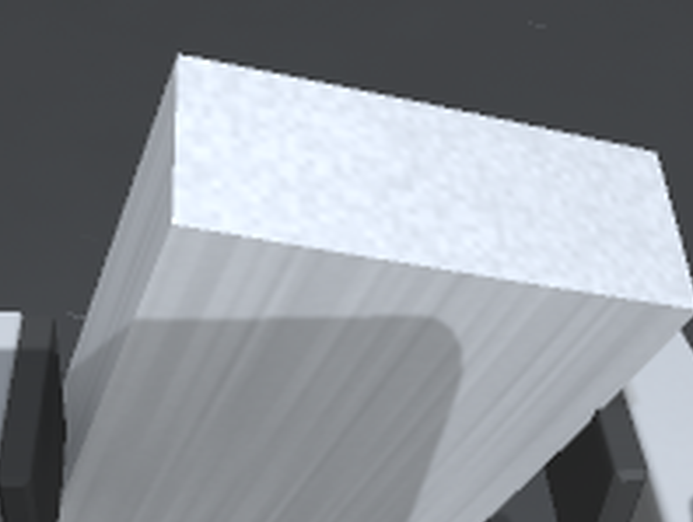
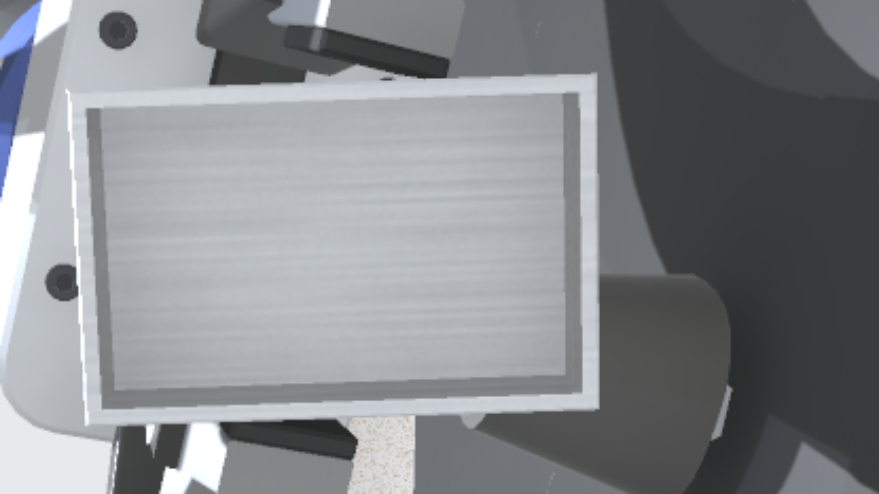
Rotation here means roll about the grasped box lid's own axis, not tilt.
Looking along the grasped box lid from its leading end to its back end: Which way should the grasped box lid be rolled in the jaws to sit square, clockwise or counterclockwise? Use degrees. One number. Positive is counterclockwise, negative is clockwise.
-15.1
